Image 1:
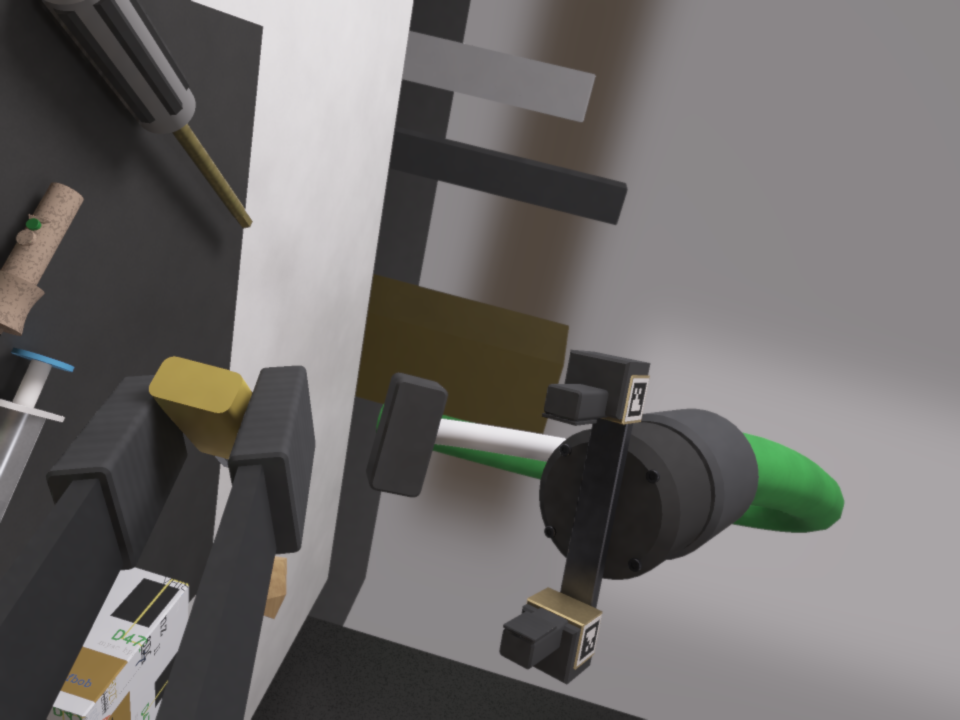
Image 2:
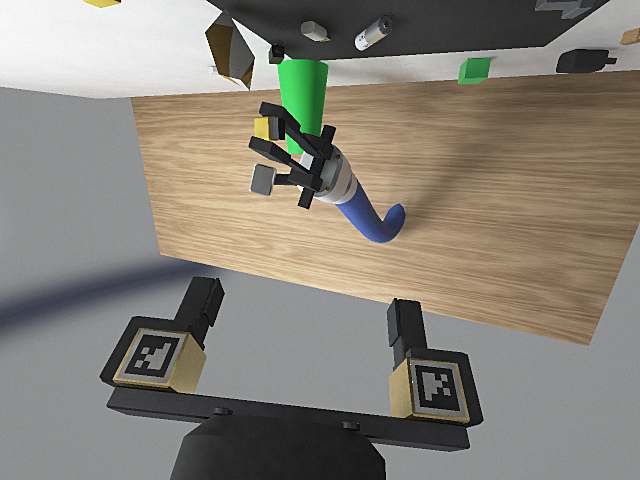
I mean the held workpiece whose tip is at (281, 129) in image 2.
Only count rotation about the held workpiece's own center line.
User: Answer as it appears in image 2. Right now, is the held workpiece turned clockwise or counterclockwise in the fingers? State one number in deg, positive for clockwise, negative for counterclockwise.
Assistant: -22

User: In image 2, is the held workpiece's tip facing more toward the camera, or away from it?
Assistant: toward

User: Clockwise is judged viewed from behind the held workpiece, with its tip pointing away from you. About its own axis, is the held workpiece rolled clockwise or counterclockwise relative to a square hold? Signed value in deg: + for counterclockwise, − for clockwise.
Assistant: -22
